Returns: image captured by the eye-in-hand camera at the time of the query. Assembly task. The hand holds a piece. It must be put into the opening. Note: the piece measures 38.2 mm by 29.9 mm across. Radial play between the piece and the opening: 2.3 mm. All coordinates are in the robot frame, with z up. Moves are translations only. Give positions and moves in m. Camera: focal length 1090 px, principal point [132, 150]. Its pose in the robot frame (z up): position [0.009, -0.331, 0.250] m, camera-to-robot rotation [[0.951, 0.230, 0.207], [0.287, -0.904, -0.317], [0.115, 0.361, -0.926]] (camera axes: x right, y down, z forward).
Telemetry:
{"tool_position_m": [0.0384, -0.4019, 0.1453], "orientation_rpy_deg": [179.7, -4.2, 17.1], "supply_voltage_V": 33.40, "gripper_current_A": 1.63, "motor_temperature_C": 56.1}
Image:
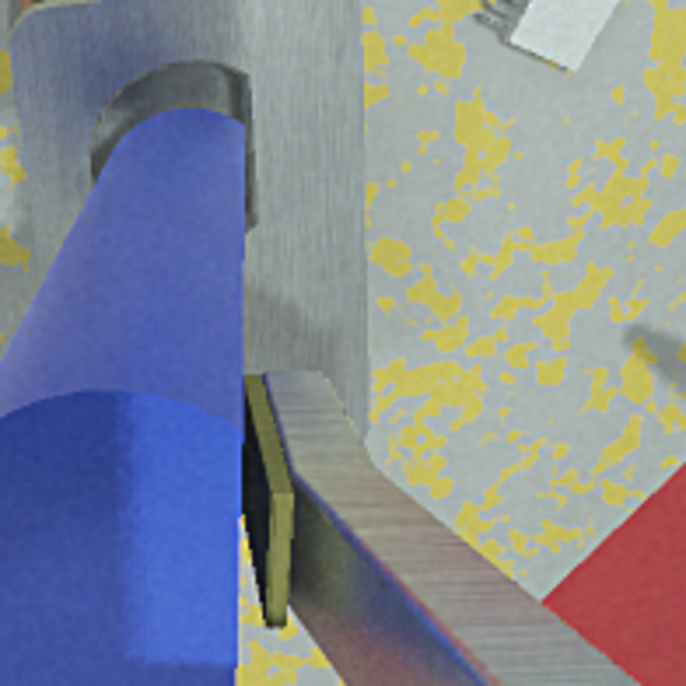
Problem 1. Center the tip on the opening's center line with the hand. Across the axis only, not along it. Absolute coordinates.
[0.0381, -0.3970, 0.1453]
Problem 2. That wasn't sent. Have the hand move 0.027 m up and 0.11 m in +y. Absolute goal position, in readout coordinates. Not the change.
[0.0384, -0.2919, 0.1723]
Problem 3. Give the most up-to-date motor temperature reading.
56.1 C
